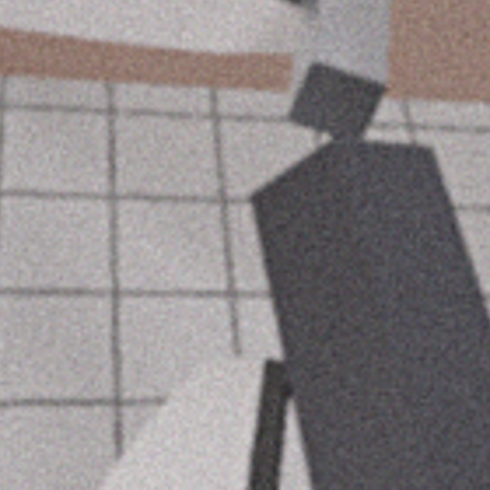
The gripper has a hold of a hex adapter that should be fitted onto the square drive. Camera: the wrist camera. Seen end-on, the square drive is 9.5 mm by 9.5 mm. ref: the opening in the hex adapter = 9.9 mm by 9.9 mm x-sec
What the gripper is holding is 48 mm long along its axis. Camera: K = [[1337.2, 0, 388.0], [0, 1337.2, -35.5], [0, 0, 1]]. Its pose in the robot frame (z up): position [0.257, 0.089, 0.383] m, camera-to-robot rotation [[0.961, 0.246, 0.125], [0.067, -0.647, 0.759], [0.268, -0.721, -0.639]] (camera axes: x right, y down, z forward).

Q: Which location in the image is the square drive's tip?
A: (336, 103)
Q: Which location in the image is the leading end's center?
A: (347, 199)
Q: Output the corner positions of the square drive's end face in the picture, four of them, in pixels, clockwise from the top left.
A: (311, 59), (389, 85), (360, 145), (284, 121)
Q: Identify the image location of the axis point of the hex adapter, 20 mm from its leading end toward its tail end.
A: (391, 357)
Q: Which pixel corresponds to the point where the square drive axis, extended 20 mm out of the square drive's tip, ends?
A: (326, 219)
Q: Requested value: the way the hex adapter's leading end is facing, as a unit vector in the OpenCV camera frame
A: [-0.24, -0.67, 0.70]
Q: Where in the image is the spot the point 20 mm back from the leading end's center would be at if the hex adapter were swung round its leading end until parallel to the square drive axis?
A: (338, 334)
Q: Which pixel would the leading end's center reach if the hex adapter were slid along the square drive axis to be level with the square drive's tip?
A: (352, 138)
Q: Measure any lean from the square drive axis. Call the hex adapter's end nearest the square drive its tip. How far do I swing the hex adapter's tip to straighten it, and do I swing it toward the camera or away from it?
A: 12°, away from the camera
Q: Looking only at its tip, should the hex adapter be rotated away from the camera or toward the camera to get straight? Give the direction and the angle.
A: Away from the camera, 12°
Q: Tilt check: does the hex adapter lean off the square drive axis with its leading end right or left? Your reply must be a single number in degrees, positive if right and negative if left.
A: -16
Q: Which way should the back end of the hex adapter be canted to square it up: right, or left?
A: It should be canted left.
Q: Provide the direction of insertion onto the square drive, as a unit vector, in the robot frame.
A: [0.00, 0.98, -0.18]
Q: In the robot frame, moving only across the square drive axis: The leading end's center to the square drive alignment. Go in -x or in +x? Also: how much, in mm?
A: 3 mm -x
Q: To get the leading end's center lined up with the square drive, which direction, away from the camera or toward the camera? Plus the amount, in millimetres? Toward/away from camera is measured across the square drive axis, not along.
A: 5 mm toward
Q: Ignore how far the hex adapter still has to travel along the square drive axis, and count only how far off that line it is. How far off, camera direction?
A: 5 mm too far from the camera.
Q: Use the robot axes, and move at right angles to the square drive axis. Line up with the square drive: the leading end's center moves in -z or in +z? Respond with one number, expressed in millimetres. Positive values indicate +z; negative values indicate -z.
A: 4
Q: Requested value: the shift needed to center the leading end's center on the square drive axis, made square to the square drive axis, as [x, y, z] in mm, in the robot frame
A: [-3.0, 0.8, 4.3]
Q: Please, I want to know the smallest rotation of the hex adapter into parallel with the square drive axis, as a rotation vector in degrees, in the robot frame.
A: [-8, -3, -18]
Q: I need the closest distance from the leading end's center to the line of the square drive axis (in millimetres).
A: 5
